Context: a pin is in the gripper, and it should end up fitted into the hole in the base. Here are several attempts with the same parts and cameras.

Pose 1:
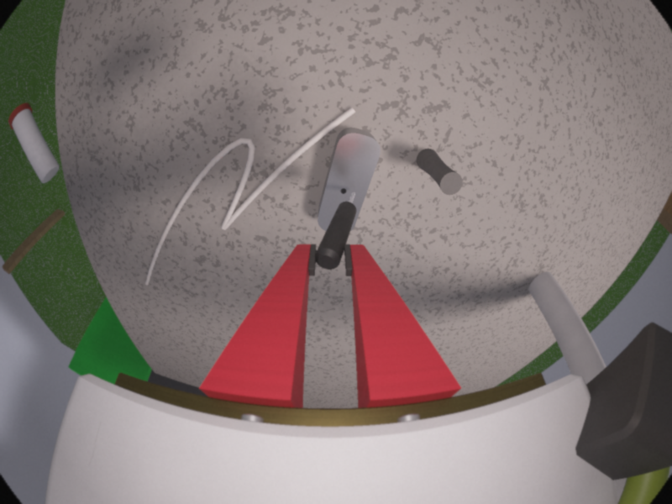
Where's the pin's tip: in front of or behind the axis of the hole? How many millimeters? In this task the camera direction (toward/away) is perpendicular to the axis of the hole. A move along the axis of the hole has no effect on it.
0.1 mm in front

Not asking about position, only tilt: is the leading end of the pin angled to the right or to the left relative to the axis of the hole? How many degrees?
12.3 degrees right
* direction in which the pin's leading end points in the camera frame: [0.21, -0.57, 0.79]

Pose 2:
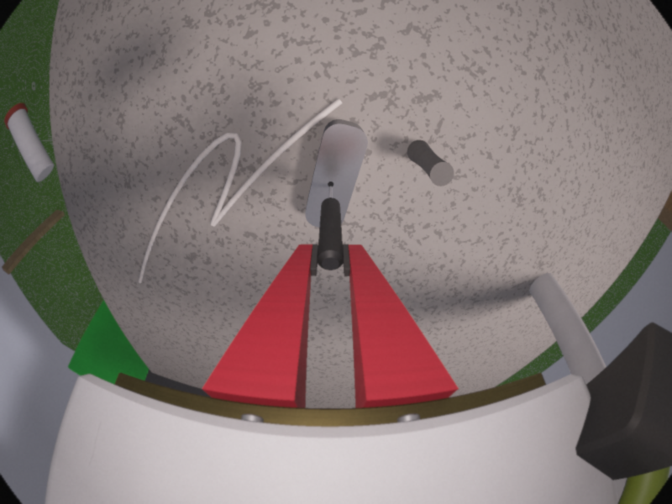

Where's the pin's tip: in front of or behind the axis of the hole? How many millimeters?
1.3 mm behind

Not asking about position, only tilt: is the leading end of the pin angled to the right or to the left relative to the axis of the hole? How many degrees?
0.0 degrees
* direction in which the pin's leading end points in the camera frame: [-0.01, -0.63, 0.78]

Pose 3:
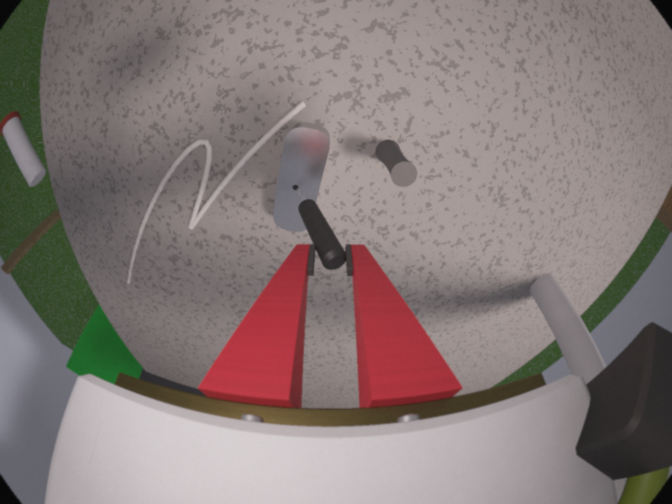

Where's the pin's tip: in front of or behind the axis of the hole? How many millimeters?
0.8 mm in front

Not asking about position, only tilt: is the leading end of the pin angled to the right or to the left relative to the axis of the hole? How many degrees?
17.3 degrees left
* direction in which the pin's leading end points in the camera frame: [-0.33, -0.60, 0.73]
